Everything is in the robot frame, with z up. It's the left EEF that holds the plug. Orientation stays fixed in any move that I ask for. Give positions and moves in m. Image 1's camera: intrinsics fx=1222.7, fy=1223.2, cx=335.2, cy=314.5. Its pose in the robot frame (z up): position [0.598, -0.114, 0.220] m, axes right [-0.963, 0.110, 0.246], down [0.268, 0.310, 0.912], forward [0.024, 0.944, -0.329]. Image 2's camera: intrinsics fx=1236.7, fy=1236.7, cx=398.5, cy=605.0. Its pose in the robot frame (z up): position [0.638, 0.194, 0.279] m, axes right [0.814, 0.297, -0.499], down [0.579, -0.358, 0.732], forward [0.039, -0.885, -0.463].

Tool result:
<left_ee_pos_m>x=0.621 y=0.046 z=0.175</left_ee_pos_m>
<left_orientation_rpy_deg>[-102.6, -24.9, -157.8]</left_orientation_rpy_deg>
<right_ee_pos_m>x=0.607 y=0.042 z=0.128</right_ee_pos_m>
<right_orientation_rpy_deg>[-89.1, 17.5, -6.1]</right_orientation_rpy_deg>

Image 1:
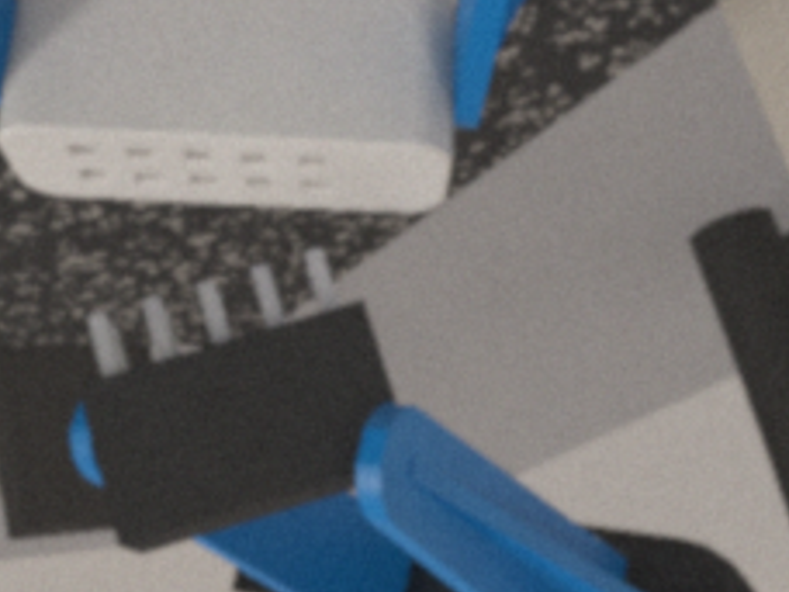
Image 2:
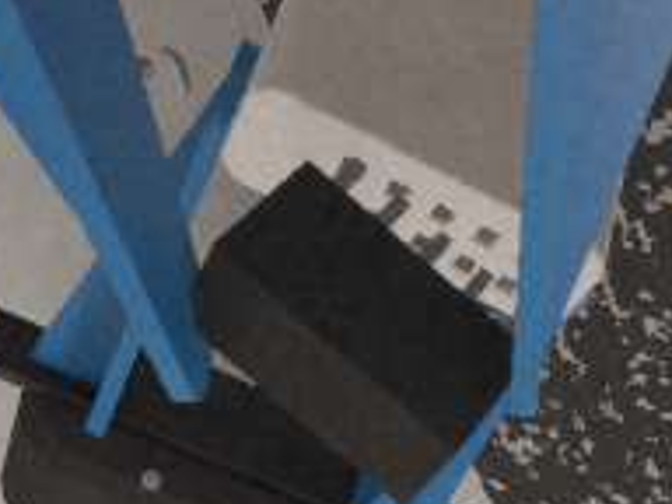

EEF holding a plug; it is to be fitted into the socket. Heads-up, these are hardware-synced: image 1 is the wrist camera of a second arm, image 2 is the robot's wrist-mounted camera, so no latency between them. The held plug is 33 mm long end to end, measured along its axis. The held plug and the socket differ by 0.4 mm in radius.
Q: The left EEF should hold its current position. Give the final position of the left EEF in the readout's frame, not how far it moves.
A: x=0.621 y=0.046 z=0.175

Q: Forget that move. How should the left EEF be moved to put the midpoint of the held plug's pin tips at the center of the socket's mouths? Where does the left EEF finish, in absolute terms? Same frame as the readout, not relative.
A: x=0.617 y=0.035 z=0.161
